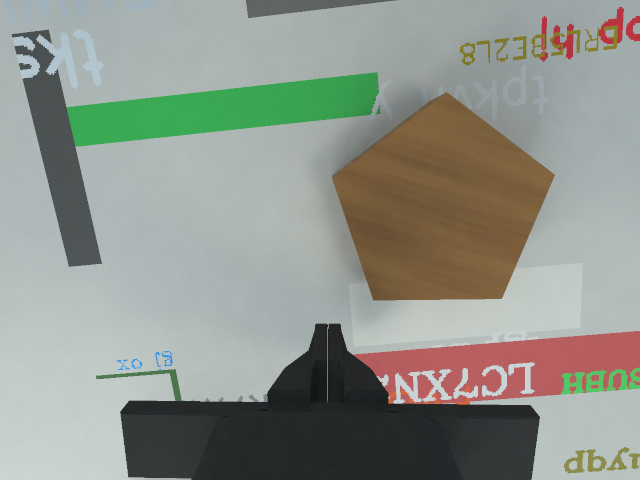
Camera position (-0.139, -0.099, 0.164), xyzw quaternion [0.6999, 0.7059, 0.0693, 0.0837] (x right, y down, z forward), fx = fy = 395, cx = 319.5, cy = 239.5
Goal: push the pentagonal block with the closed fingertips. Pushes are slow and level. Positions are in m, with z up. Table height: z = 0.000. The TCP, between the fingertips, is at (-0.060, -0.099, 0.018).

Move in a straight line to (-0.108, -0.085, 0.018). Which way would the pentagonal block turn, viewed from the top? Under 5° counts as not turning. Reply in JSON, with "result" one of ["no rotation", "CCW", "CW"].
{"result": "CW"}

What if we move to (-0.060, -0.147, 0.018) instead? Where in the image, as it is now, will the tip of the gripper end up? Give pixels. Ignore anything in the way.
(208, 350)

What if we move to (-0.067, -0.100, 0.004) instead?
(325, 322)

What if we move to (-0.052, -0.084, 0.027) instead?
(364, 384)
